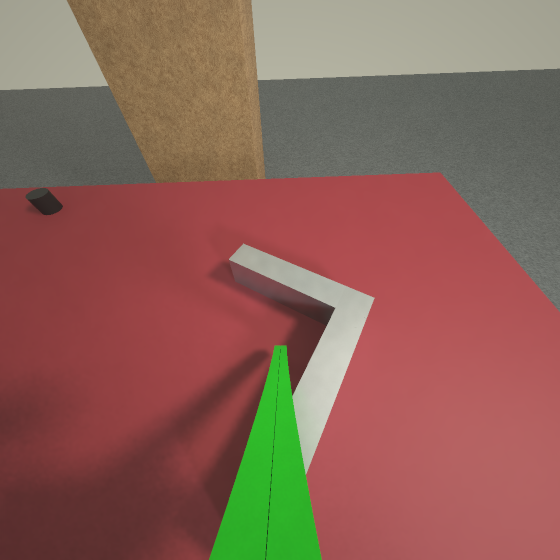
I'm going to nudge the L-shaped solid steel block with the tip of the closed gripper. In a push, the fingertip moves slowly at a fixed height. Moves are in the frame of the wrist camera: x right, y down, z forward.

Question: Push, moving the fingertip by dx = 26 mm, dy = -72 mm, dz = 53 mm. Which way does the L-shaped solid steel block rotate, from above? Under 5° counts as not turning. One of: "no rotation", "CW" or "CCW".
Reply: CW

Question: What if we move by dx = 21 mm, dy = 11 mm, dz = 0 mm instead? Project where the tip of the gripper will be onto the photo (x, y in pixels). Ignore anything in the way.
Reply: (309, 363)

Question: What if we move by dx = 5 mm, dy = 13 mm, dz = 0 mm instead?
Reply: (287, 365)
